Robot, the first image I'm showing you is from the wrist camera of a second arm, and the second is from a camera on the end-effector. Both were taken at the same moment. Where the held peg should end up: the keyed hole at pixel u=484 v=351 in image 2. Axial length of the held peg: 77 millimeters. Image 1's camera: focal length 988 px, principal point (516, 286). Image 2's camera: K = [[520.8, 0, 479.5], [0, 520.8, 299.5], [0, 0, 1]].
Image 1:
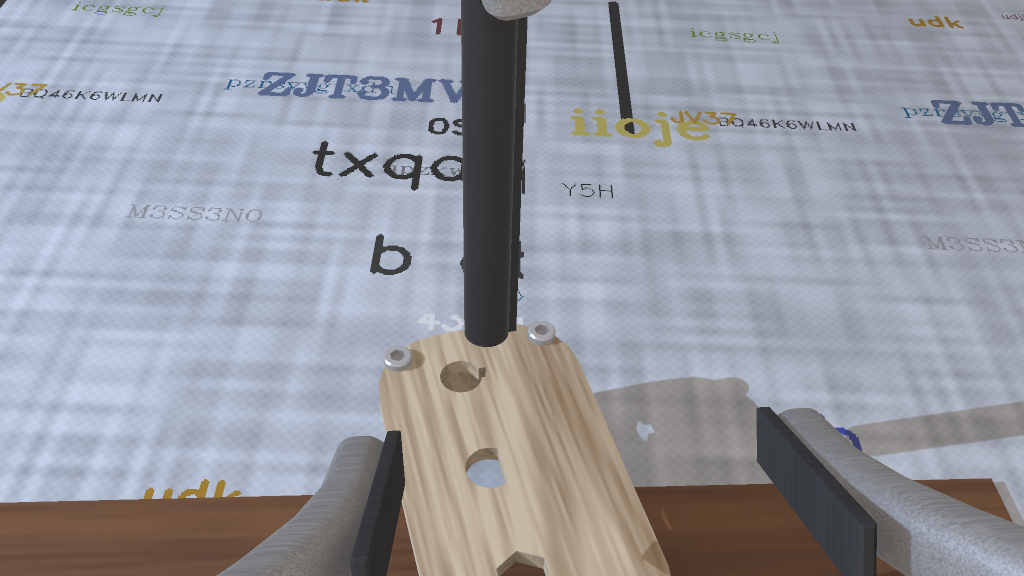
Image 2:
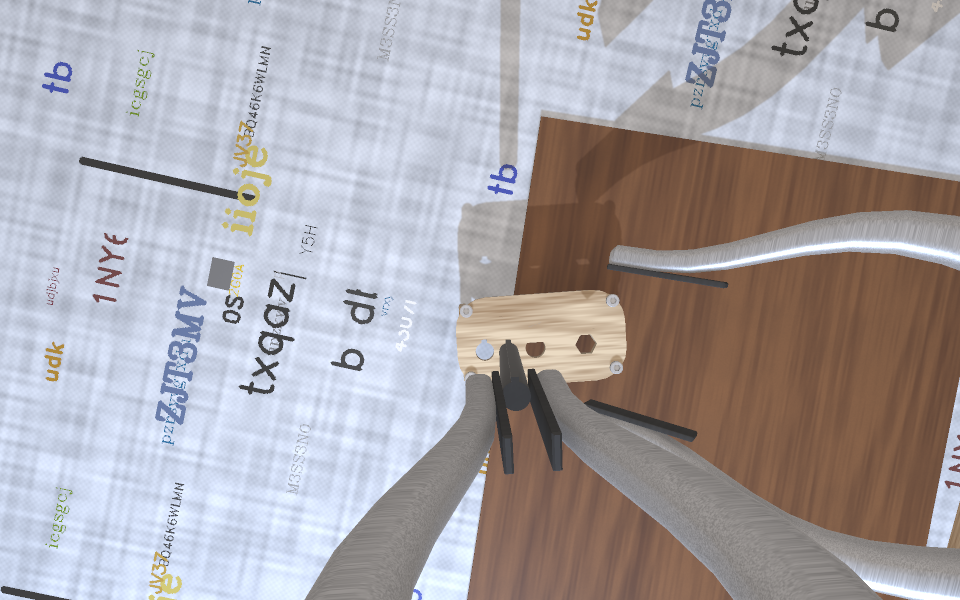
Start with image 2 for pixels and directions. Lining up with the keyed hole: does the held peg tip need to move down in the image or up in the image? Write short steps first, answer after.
Tip at (508, 352), keyed hole at (484, 351)
Gap along the axis ≈ 22.4 mm
Pushed straight in, it lands at (505, 344)
Its miss has a component of 6.8 px up in the image
Scale that way ≈ 2.14 px/mm
Offset = 6.8 / 2.14 = 3.2 mm
=> down
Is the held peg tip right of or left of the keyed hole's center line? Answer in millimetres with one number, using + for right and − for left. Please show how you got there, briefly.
Tip at (508, 352), keyed hole at (484, 351)
Gap along the axis ≈ 22.4 mm
Pushed straight in, it lands at (505, 344)
Its miss has a component of 20.6 px right
Scale that way ≈ 2.16 px/mm
Offset = 20.6 / 2.16 = 9.5 mm
=> +9.5
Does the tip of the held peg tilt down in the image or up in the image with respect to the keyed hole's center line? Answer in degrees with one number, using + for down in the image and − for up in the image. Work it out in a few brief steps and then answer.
Tip at (508, 352)
50 mm back along its center line: (512, 376)
If it were straight, that would be at (519, 375)
The difference has a component of 0.6 px down in the image
At about 3.05 px/mm, that's 0.6 / 3.05 = 0.2 mm
Its rear end leans asin(0.2 / 50) = 0° that way
=> 0
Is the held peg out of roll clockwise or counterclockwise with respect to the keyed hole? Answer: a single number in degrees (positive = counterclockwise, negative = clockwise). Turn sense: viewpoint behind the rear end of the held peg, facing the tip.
-1
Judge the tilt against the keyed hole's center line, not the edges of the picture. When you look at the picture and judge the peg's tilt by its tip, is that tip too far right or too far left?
The tip is too far right.
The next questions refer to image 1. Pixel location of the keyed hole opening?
(460, 376)
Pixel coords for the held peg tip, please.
(486, 331)
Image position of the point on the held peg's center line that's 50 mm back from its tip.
(488, 90)
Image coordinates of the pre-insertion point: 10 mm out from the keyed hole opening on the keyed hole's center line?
(460, 342)
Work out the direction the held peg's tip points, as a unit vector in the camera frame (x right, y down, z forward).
[-0.03, 0.76, 0.65]
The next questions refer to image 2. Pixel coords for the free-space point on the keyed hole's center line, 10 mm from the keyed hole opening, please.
(485, 355)
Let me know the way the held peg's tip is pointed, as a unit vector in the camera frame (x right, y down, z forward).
[0.03, -0.06, 1.00]
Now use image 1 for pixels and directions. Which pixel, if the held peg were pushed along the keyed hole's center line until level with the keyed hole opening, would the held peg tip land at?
(484, 409)
